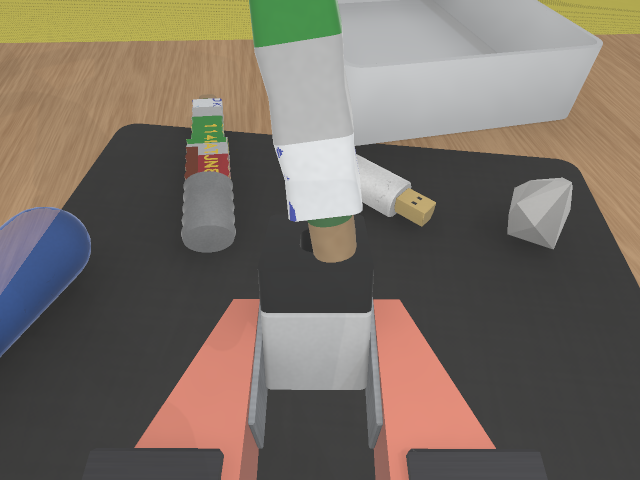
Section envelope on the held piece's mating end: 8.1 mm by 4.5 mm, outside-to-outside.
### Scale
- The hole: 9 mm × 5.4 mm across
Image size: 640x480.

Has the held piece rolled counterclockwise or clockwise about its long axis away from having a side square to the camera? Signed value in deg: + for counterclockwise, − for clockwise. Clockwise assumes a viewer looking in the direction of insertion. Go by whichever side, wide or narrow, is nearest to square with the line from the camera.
-5
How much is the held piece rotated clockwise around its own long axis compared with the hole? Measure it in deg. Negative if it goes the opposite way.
+2
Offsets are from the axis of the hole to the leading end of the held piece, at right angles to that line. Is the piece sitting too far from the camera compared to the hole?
No
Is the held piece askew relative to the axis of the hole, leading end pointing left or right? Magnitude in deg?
right, 9°
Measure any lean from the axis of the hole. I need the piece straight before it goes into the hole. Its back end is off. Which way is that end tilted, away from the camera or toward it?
Toward the camera.
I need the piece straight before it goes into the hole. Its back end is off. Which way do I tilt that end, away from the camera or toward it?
Away from the camera.
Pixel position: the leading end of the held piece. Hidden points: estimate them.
[335, 243]
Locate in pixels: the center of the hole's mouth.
[316, 239]
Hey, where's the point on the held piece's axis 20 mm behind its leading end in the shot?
[304, 42]
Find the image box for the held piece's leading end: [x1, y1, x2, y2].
[315, 226, 355, 262]
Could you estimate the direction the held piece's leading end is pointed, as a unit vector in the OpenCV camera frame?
[0.15, 0.87, 0.48]
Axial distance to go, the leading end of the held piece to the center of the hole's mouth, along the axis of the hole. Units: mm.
12.0 mm
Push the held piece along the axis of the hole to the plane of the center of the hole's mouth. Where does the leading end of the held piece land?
[333, 333]
